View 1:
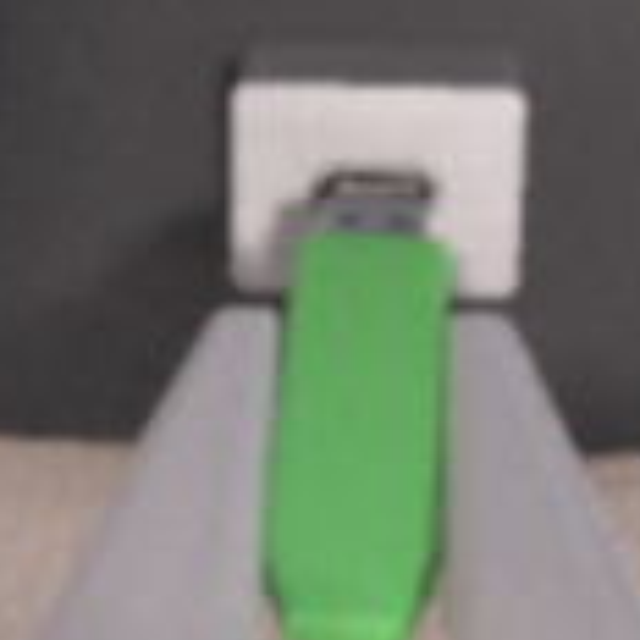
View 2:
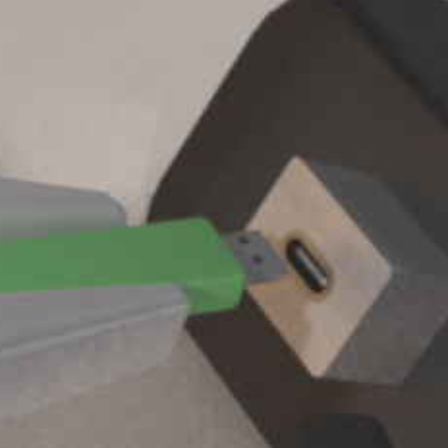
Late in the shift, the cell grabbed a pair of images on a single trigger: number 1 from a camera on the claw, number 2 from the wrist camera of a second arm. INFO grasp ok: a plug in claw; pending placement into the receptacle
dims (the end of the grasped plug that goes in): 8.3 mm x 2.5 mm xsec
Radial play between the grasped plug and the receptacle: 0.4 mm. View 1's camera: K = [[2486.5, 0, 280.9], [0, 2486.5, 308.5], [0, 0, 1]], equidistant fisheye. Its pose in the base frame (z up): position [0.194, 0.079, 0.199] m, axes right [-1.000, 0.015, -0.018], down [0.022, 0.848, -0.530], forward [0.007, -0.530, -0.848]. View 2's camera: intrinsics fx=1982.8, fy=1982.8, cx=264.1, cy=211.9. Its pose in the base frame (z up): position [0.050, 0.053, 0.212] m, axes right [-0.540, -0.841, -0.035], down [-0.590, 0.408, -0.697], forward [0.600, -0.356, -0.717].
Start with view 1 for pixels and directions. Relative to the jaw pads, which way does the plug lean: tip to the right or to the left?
right
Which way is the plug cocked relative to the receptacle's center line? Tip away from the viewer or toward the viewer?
toward
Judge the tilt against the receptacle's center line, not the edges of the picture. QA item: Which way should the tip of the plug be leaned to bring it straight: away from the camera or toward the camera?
The tip should be leaned 19° away from the camera.
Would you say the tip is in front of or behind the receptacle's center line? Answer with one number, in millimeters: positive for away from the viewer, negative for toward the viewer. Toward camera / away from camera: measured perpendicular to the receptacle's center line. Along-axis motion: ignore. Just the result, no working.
-0.7
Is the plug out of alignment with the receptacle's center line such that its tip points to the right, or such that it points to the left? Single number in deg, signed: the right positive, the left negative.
1
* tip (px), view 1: (376, 207)
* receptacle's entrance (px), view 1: (376, 191)
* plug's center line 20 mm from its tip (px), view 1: (363, 374)
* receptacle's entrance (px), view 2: (306, 265)
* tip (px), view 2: (271, 254)
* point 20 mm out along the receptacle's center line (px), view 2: (185, 244)
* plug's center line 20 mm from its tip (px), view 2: (123, 275)
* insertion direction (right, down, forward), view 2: [0.71, 0.14, 0.69]
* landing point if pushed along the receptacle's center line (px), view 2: (309, 261)
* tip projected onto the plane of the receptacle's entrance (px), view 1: (376, 183)
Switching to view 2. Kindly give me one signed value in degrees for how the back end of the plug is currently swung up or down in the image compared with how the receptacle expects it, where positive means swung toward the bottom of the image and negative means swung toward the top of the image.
+15°
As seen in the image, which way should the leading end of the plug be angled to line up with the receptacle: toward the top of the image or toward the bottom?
bottom
